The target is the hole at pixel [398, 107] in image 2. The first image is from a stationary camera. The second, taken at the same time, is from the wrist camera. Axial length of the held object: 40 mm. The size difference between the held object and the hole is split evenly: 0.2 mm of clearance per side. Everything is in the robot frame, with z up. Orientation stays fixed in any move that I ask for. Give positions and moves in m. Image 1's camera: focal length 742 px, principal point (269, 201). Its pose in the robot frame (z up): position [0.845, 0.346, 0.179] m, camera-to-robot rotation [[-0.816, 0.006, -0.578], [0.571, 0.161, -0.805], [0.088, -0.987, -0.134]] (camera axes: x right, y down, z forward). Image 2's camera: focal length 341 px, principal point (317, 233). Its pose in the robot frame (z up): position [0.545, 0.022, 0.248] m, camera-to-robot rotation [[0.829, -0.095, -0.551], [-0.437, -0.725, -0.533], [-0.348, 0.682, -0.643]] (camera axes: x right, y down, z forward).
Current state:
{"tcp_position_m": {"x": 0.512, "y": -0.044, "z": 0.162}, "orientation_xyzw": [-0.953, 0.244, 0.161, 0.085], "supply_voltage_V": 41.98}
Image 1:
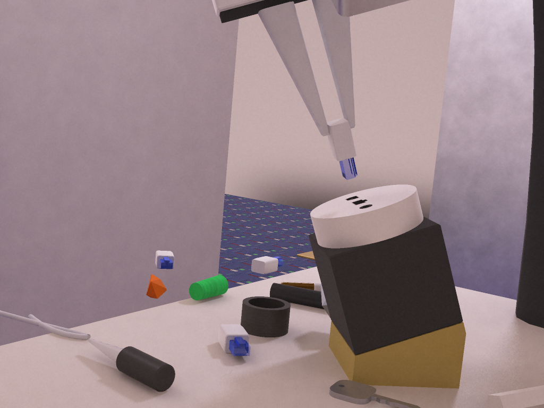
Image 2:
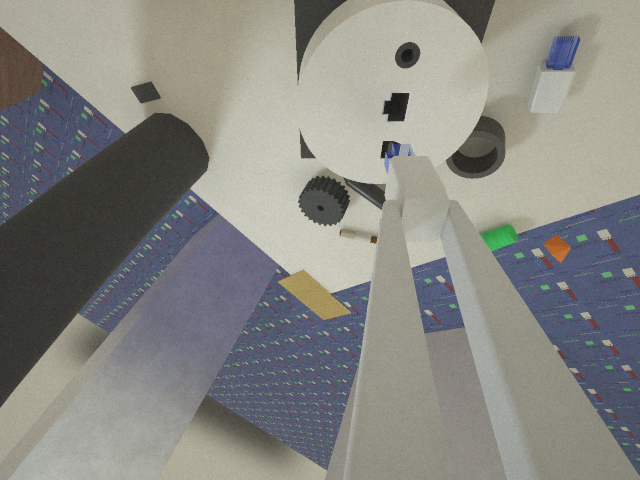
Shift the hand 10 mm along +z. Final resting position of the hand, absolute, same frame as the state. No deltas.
{"x": 0.512, "y": -0.044, "z": 0.172}

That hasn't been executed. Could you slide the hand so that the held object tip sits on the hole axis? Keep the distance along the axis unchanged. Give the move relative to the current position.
{"x": 0.006, "y": 0.011, "z": 0.000}
